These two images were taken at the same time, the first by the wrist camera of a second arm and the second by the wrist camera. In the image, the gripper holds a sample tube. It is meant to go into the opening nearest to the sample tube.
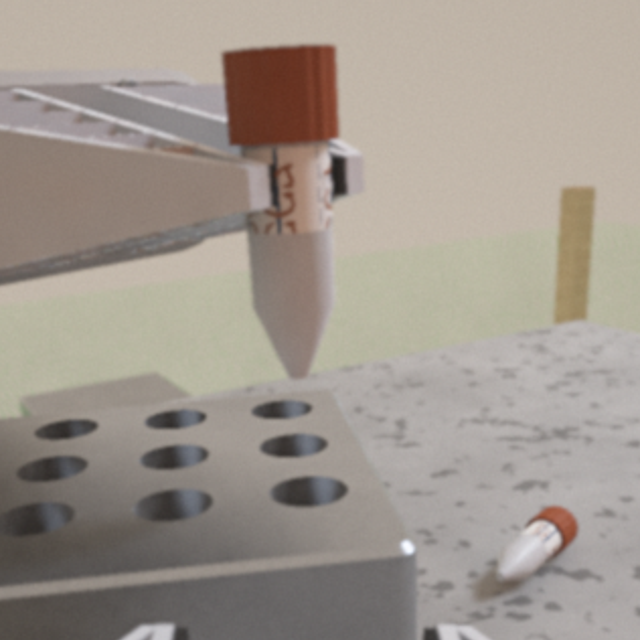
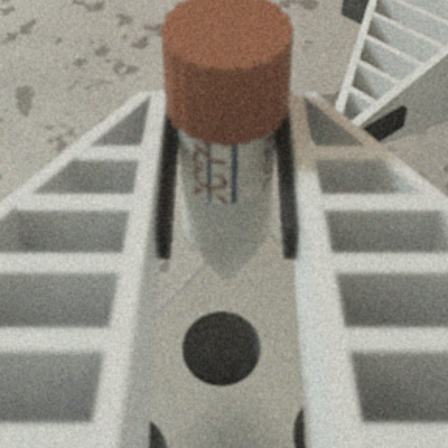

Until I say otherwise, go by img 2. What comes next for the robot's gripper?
Shift the sample tube 0.8 mm left. Then push it straight in.
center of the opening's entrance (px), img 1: (308, 491)
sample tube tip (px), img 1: (298, 376)
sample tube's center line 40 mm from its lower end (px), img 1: (279, 66)
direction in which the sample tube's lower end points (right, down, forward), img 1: [0.05, 0.92, 0.40]
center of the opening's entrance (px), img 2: (221, 347)
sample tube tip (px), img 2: (227, 271)
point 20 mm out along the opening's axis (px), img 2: (220, 262)
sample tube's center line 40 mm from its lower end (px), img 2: (227, 41)
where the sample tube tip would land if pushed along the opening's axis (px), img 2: (227, 346)
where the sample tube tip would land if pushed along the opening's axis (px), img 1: (305, 492)

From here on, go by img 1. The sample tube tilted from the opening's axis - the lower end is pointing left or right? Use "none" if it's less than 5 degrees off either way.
none

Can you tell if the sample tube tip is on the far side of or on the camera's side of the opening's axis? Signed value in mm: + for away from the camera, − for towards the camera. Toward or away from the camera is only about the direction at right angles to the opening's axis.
-0.6
